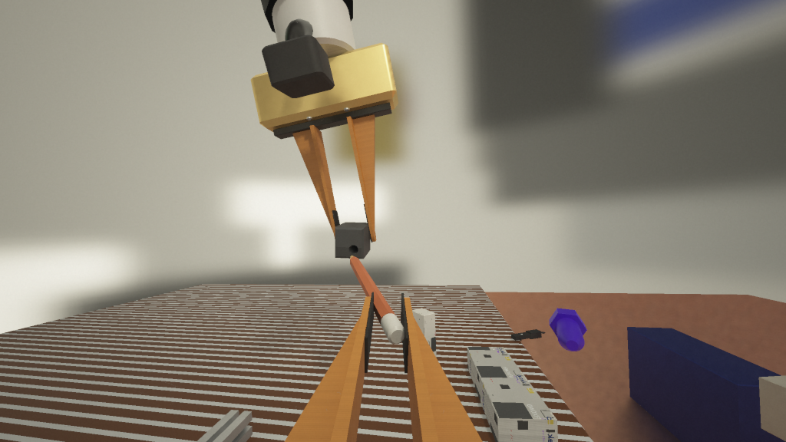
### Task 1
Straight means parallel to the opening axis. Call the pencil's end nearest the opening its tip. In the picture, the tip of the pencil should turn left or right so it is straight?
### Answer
right
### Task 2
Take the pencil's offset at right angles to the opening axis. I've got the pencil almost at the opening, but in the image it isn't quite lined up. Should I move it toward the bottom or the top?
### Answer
top
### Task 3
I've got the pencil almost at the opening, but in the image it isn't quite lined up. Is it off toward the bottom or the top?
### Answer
bottom
